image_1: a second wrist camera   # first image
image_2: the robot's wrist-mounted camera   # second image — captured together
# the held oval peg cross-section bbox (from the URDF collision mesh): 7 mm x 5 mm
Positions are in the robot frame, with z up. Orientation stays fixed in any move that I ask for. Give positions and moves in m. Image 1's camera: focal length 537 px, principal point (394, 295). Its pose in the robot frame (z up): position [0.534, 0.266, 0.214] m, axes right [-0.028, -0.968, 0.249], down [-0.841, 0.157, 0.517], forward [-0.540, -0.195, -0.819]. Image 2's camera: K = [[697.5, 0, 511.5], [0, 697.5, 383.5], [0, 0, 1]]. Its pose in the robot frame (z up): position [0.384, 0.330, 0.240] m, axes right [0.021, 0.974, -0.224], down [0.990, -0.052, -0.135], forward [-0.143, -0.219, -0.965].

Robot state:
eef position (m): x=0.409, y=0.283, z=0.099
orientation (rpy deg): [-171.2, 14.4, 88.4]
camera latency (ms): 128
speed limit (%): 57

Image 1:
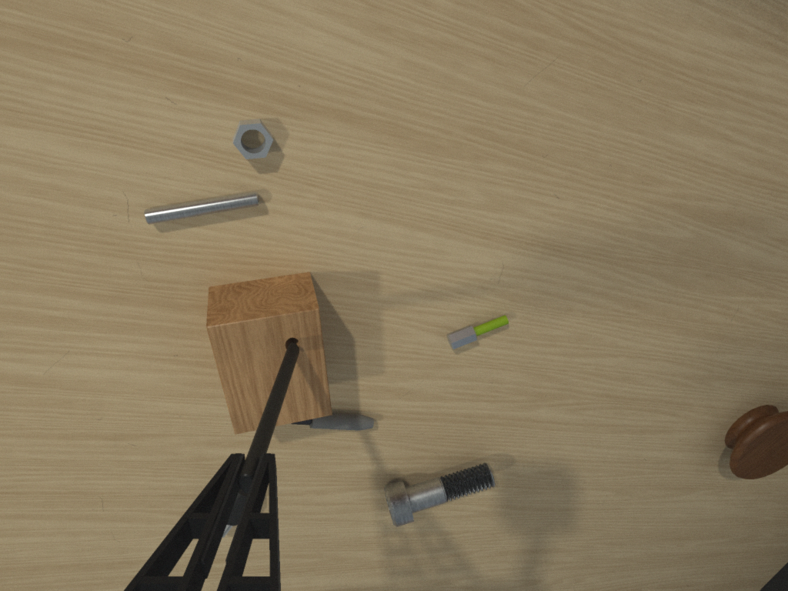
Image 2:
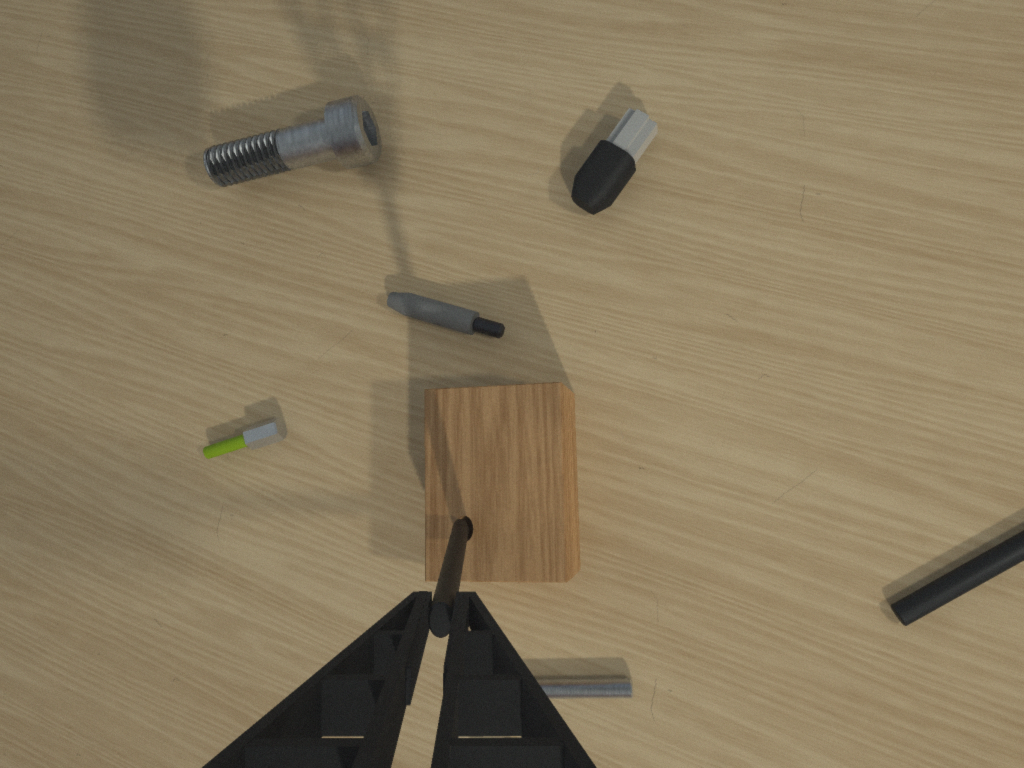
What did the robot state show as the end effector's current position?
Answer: x=0.409, y=0.283, z=0.099

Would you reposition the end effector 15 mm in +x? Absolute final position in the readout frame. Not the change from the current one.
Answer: x=0.424, y=0.283, z=0.099

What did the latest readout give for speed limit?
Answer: 57%
